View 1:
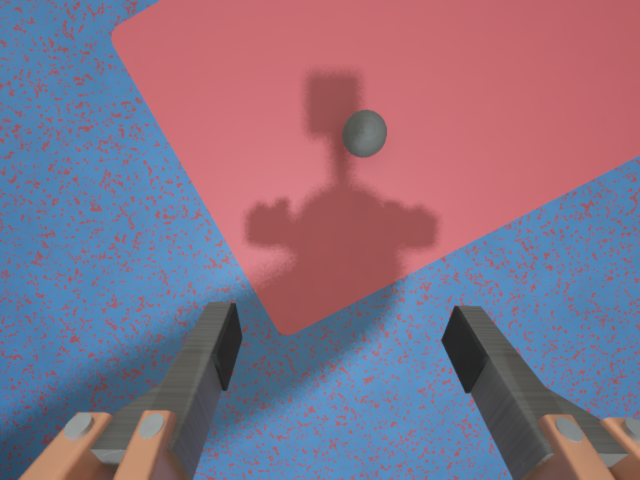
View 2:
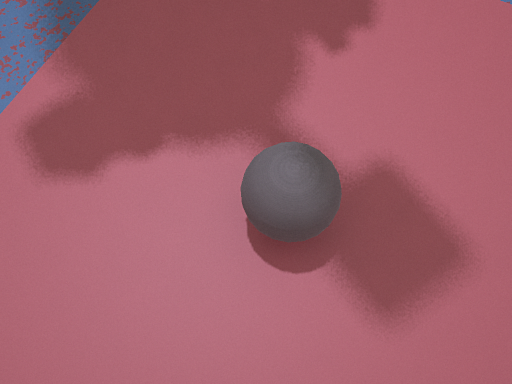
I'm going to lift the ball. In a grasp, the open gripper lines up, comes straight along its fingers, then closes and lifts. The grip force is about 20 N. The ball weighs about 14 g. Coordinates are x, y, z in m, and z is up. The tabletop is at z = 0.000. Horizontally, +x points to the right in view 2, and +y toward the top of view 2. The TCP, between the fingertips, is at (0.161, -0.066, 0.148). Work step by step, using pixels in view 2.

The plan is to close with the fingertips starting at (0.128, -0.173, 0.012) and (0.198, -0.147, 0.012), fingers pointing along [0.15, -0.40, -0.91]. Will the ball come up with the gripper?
Open fingertips: (102, 219) and (293, 156)
Their height above the table: 0.012 m
Way in: a finger hits the ball at (300, 143).
Answer: No.
